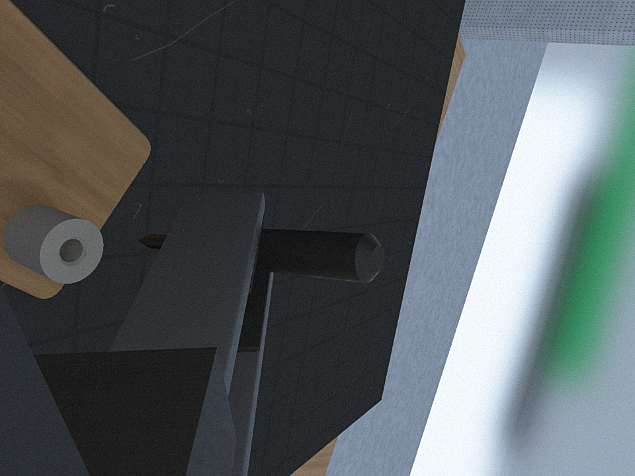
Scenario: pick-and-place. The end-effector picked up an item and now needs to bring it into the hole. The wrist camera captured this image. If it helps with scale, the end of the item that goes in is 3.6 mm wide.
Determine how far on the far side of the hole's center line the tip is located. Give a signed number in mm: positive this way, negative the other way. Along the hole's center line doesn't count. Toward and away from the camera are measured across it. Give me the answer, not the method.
10.6

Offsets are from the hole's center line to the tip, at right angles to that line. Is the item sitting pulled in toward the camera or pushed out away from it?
Pushed out away from the camera, 10.6 mm.

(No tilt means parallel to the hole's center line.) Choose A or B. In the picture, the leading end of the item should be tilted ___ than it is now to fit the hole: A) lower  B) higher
B

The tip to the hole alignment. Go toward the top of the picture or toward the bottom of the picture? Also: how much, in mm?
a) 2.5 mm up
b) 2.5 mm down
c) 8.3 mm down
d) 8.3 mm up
c

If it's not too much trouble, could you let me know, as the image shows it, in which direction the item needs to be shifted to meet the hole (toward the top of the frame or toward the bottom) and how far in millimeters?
Toward the bottom of the frame, 8.3 mm

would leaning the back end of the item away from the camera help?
yes

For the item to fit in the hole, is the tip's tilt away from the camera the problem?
Yes

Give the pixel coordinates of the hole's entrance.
[73, 251]

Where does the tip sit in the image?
[138, 240]

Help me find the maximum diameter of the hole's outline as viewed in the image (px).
25 px

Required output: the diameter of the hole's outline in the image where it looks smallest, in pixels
21 px

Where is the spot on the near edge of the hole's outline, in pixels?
[63, 247]

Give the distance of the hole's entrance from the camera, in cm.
13.1 cm

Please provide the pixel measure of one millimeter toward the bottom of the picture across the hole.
4.4

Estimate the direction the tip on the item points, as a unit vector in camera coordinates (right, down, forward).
[-0.81, -0.05, 0.59]

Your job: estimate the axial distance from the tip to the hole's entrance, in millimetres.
6.4 mm

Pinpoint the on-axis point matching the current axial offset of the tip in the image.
[89, 258]

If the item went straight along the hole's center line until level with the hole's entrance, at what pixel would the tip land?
[122, 234]
